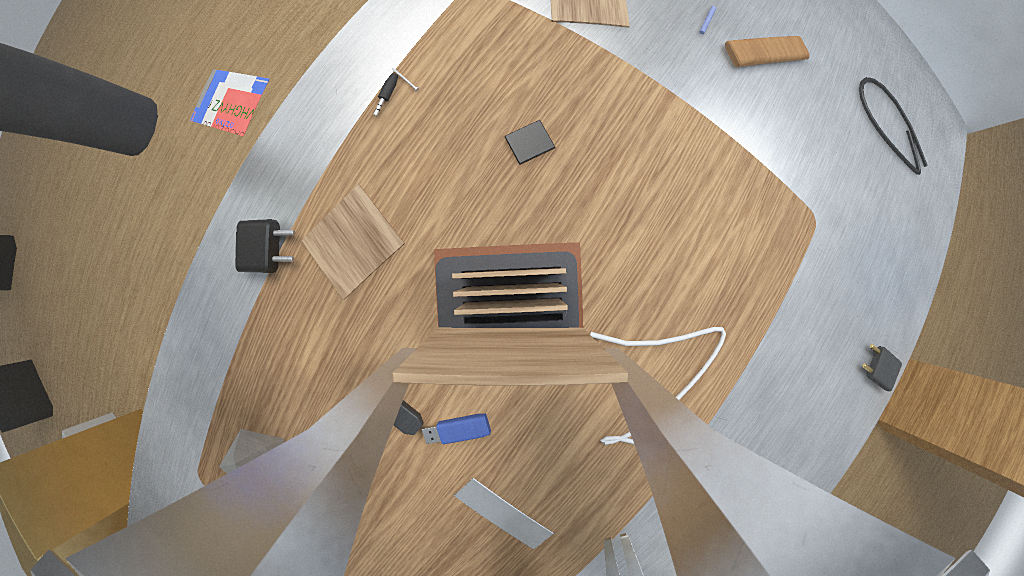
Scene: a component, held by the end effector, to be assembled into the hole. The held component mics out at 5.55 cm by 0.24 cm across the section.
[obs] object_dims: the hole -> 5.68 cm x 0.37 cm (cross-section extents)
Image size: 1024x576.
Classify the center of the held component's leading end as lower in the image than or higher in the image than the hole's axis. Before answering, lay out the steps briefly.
Leading end at (510, 331), hole at (513, 318)
Gap along the axis ≈ 77.2 mm
Pushed straight in, it lands at (514, 309)
Its miss has a component of 9.2 px up in the image
Scale that way ≈ 1.71 px/mm
Offset = 9.2 / 1.71 = 5.4 mm
Answer: higher

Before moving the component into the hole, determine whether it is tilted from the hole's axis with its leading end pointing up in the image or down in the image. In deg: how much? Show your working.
Leading end at (510, 331)
50 mm back along its center line: (510, 368)
If it were straight, that would be at (504, 362)
The difference has a component of 5.7 px down in the image
At about 3.78 px/mm, that's 5.7 / 3.78 = 1.5 mm
Its back end leans asin(1.5 / 50) = 2° that way, so its leading end points up in the image
Answer: 2° up

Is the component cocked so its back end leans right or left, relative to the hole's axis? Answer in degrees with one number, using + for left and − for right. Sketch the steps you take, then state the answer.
Leading end at (510, 331)
50 mm back along its center line: (510, 368)
If it were straight, that would be at (504, 362)
The difference has a component of 5.8 px right
At about 3.93 px/mm, that's 5.8 / 3.93 = 1.5 mm
Its back end leans asin(1.5 / 50) = 2° that way, so its leading end points left
Answer: -2

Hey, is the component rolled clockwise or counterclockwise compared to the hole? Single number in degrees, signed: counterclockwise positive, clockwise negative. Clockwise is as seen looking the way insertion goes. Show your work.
Across its leading end, its midline runs from (438, 330) to (582, 330)
Matched to the hole, that would run from (438, 333) to (582, 327)
So it's rolled about 3° clockwise
Answer: -3

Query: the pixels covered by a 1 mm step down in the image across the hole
1.7

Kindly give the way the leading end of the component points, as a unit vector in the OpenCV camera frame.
[0.00, -0.06, 1.00]
